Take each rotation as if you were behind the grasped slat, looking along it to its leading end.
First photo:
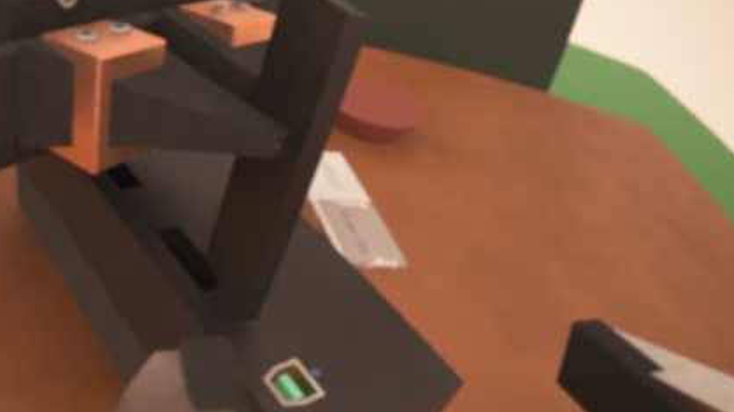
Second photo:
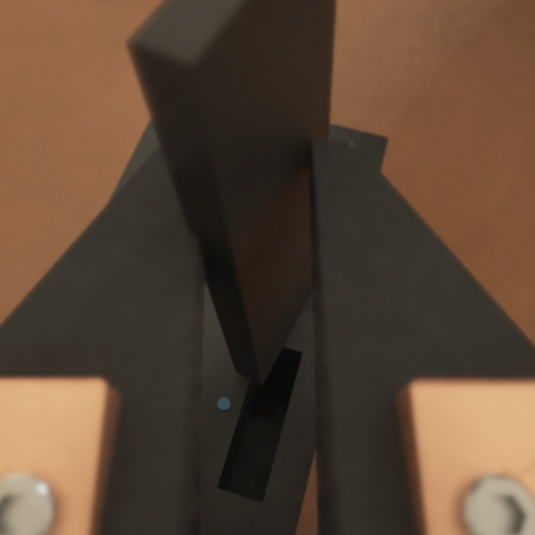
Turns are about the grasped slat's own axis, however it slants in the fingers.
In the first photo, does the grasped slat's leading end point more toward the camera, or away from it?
away
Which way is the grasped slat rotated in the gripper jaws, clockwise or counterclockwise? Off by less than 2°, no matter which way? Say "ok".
clockwise
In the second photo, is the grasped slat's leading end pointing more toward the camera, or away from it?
away
